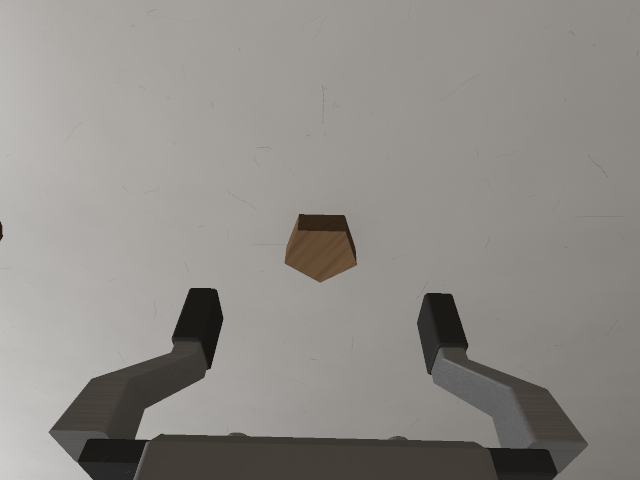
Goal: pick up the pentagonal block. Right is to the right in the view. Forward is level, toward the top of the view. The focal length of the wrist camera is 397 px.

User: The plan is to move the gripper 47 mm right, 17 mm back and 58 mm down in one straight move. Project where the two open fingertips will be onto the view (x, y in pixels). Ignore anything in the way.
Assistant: (348, 237) and (491, 240)

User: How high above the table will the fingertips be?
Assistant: 2 mm

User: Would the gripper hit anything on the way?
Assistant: Yes.

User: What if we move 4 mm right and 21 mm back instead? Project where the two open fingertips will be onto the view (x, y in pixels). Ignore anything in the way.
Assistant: (240, 340) and (421, 344)

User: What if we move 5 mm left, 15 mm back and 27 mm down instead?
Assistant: (227, 278) and (390, 282)

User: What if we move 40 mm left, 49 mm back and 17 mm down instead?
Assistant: (160, 345) and (309, 348)

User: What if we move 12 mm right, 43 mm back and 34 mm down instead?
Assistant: (275, 309) and (418, 312)

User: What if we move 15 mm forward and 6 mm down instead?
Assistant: (217, 261) and (423, 265)

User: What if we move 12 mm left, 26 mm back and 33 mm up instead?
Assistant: (176, 433) and (389, 438)

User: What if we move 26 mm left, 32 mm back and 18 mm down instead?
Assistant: (181, 321) and (340, 324)
